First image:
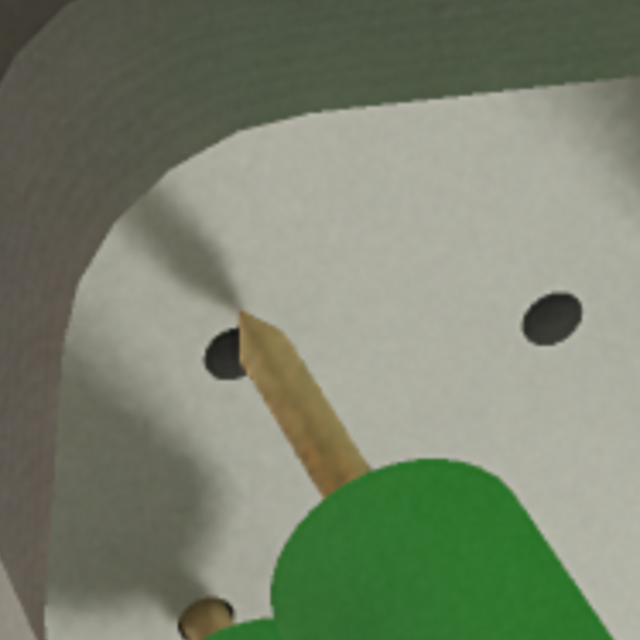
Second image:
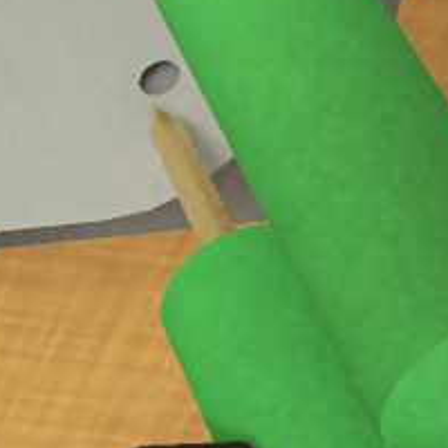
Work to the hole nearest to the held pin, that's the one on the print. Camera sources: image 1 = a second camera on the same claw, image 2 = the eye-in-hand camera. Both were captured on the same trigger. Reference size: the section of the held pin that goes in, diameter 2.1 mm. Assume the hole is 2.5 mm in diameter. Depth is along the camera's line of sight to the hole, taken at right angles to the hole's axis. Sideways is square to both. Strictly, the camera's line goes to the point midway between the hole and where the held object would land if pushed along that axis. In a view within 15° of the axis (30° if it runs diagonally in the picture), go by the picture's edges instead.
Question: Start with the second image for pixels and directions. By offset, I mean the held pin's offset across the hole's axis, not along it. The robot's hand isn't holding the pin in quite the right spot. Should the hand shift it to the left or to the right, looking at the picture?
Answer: It should shift it to the right.

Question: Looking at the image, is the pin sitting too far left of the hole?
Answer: Yes

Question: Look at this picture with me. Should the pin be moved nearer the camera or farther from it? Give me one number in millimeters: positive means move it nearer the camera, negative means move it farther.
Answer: +1.7 mm

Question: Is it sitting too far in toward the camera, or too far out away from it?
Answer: Too far out away from it

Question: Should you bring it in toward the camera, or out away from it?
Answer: In toward the camera

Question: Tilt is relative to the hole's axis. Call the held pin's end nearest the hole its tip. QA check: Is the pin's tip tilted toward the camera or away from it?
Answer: The tip is tilted 2° away from the camera.

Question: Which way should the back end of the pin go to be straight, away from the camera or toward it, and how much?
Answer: Away from the camera, 2 degrees.

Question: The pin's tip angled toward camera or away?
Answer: away
